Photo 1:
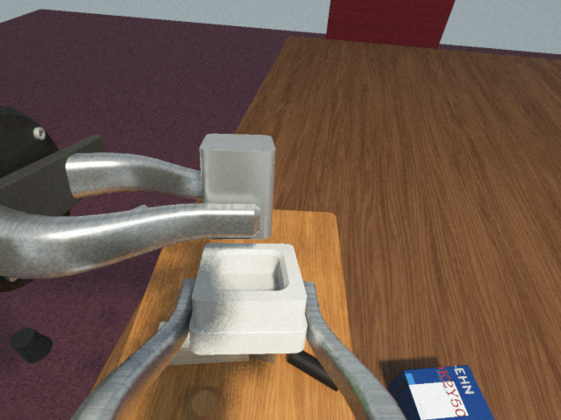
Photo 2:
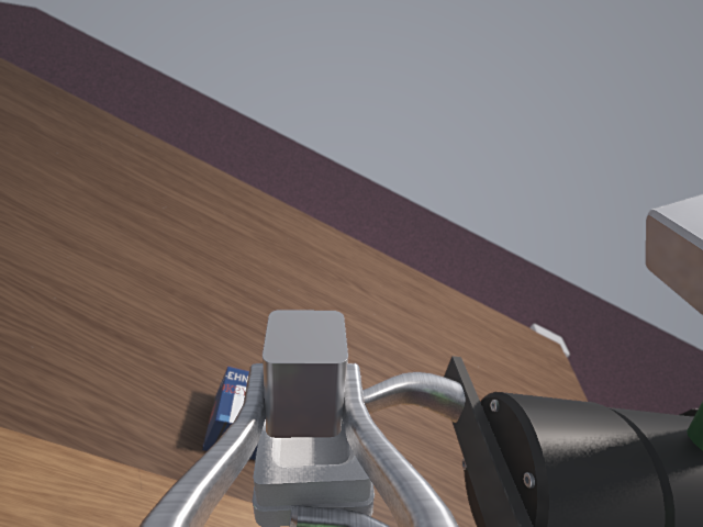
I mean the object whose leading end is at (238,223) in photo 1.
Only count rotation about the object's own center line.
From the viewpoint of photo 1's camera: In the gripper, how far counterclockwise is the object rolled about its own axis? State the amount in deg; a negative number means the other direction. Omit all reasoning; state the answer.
0
